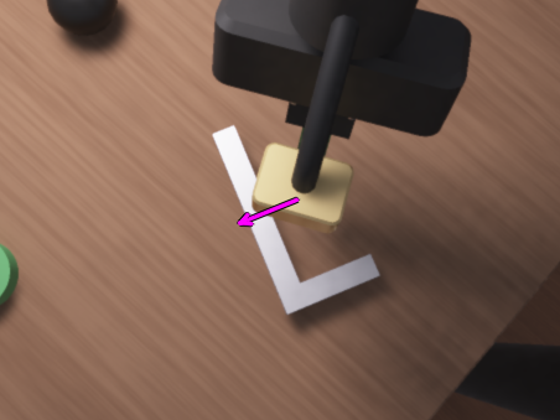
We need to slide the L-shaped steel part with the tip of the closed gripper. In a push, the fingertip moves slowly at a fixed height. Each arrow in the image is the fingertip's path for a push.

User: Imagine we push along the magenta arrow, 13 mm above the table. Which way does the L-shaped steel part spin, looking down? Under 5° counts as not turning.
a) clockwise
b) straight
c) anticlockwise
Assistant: c
